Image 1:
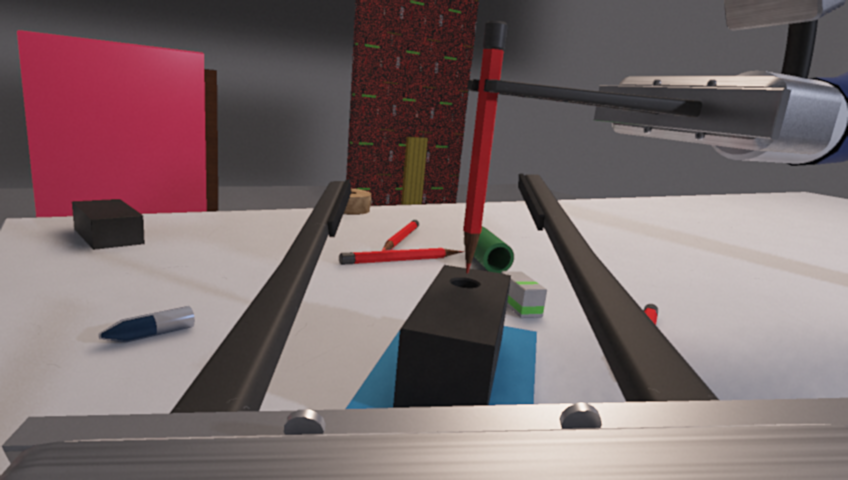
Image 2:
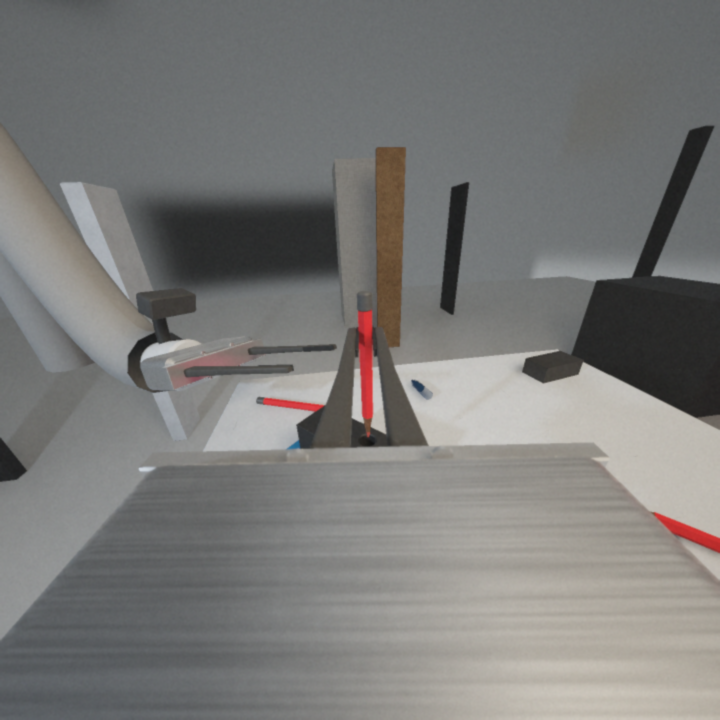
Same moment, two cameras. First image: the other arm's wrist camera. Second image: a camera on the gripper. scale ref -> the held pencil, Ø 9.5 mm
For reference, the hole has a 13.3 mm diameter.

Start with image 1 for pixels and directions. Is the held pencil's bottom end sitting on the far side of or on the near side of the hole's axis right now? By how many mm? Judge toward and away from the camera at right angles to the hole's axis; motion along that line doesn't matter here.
far side, 1 mm
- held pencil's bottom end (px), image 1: [467, 273]
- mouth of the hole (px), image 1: [464, 282]
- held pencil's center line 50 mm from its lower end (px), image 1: [479, 169]
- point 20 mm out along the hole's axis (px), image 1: [469, 242]
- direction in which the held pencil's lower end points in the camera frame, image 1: [-0.09, 0.96, 0.26]
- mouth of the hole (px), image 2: [367, 440]
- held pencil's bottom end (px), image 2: [368, 436]
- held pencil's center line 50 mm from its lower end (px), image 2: [366, 381]
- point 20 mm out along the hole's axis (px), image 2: [366, 419]
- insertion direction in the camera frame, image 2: [0.04, 0.90, 0.44]
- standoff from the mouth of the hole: 5 mm
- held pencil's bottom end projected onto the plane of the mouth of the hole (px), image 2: [368, 440]
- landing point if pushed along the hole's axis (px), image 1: [466, 282]
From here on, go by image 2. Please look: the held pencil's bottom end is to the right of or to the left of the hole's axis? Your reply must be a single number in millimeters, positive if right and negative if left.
1
